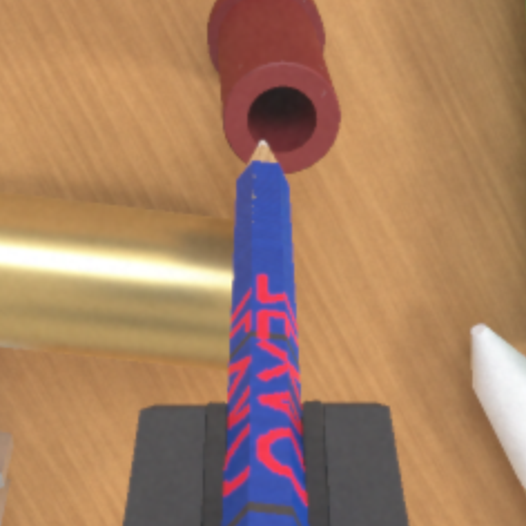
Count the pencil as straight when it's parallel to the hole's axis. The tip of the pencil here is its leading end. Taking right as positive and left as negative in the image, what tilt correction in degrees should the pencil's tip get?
-3°
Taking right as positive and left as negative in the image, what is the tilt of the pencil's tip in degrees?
3°
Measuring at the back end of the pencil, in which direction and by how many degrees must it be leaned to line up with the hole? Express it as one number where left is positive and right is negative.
-3°
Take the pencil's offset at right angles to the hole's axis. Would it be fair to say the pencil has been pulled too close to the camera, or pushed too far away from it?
pulled
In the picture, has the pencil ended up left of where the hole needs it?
Yes
